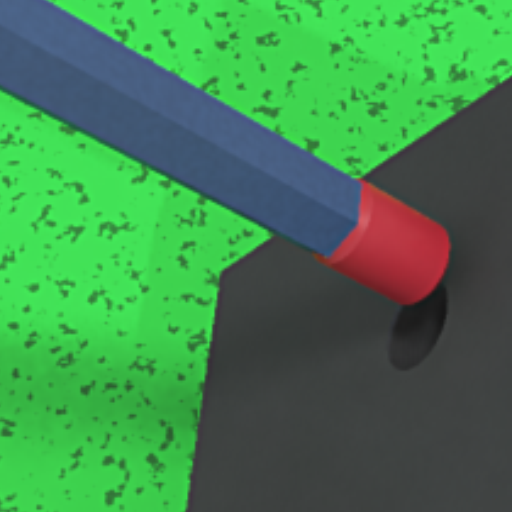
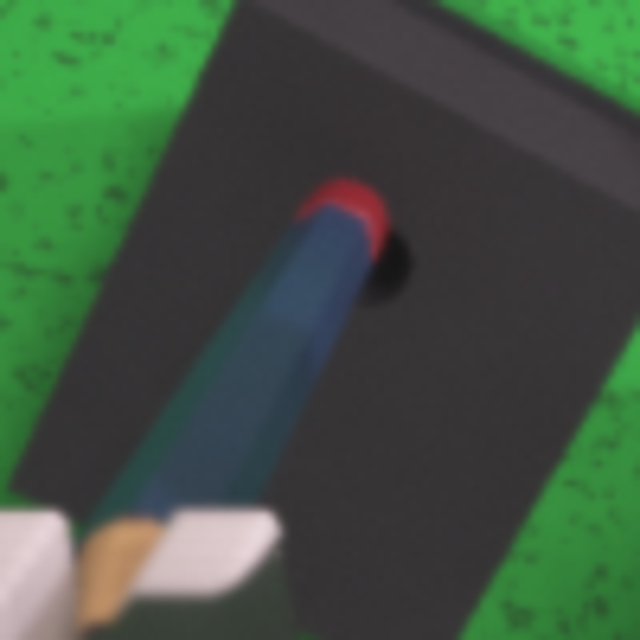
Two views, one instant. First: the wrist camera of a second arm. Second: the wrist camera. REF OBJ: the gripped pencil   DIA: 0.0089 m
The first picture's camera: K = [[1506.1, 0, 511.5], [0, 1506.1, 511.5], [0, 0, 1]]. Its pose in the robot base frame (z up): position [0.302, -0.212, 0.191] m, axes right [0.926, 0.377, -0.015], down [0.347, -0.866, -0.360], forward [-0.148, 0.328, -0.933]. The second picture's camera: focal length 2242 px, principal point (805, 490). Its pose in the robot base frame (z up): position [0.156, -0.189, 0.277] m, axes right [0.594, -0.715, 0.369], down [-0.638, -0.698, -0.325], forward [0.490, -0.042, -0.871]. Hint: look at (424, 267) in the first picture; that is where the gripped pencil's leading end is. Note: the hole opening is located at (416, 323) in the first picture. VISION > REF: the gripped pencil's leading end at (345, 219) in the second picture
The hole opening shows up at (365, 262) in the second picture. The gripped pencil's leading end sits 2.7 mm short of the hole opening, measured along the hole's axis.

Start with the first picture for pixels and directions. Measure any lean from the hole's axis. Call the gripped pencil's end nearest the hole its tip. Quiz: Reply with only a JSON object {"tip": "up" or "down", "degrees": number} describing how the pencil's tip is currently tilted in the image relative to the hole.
{"tip": "down", "degrees": 3}
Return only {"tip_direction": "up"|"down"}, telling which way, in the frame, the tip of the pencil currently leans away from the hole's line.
{"tip_direction": "down"}
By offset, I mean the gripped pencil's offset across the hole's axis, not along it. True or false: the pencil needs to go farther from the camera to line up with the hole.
True
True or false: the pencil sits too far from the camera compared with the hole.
False
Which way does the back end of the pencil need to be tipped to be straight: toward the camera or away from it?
The back end needs to be tipped away from the camera.
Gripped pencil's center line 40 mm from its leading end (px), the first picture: (80, 77)
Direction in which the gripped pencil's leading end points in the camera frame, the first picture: [0.67, 0.28, 0.69]
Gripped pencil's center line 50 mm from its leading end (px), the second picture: (279, 335)
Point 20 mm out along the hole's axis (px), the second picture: (329, 322)
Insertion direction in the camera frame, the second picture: [0.00, -0.40, 0.92]
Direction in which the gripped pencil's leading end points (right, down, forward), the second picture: [-0.08, -0.31, 0.95]
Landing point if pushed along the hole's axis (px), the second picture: (350, 212)
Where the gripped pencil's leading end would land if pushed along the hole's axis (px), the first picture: (445, 277)
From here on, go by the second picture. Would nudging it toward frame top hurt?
Yes
